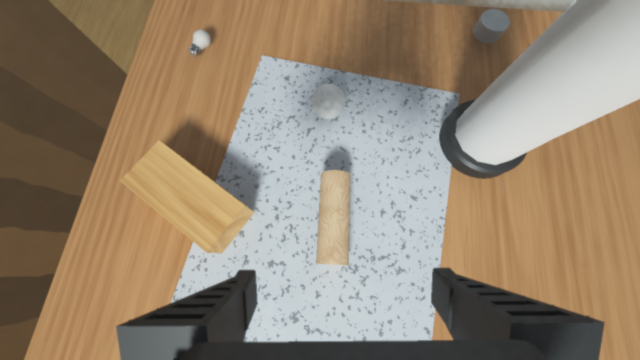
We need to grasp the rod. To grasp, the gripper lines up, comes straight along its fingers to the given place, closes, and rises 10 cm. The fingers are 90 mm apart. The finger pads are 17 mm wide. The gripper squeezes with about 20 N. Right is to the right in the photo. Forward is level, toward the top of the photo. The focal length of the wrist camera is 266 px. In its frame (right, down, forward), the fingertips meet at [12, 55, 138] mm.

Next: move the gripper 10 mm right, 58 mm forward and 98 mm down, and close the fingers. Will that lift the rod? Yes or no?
No

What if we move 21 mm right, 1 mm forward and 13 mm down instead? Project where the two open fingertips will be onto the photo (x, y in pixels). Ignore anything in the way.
[299, 283] and [459, 281]

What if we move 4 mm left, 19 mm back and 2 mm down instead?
[246, 328] and [425, 326]

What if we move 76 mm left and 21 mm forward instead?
[120, 246] and [285, 244]

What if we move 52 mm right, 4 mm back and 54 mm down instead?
[349, 286] and [477, 284]
